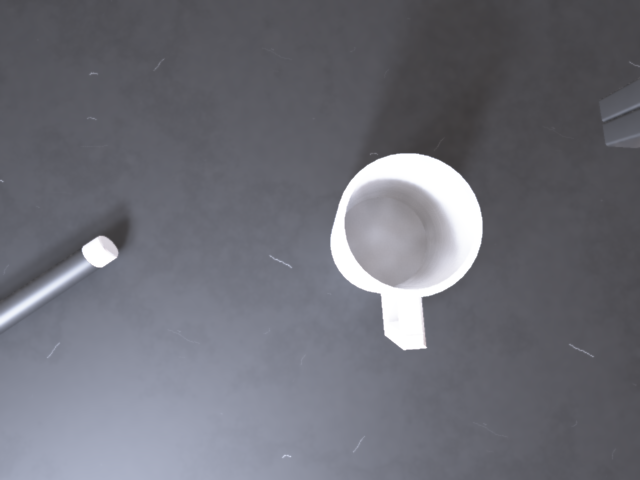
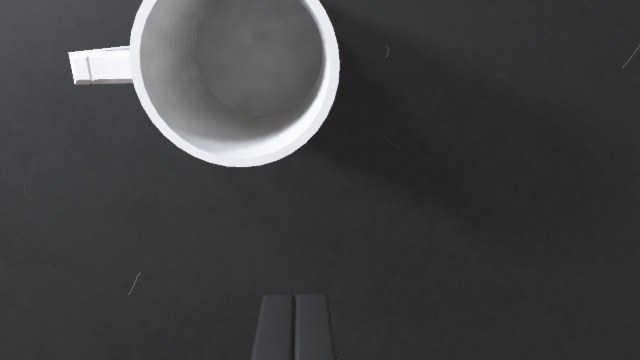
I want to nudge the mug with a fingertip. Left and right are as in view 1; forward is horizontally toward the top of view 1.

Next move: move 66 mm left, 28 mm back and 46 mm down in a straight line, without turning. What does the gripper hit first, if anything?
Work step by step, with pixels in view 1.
Path of the gripper's tip: (618, 123) to (400, 224)
Height above the table: 152 mm to 106 mm
Nothing is in the way.
Answer: Nothing
